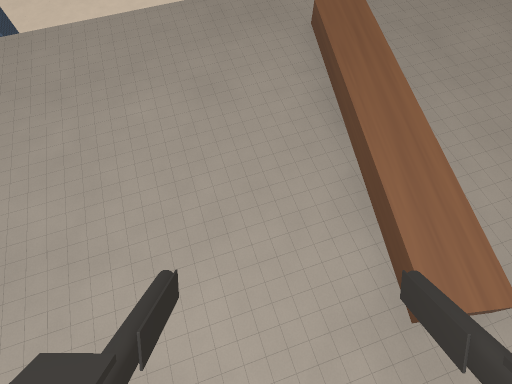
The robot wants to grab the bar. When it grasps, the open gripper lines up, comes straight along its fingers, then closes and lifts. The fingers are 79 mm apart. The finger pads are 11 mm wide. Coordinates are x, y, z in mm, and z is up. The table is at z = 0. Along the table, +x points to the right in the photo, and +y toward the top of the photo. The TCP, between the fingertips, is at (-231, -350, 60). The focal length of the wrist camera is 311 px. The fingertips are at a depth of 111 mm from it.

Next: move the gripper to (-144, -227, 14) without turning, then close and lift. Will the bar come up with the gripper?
Yes.

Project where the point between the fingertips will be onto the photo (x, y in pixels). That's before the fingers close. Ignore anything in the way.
(404, 113)

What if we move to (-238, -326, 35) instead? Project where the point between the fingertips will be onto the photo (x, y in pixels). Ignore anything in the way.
(267, 243)

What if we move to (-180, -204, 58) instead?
(363, 32)

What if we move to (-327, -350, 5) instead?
(94, 308)

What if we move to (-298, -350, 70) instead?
(90, 277)
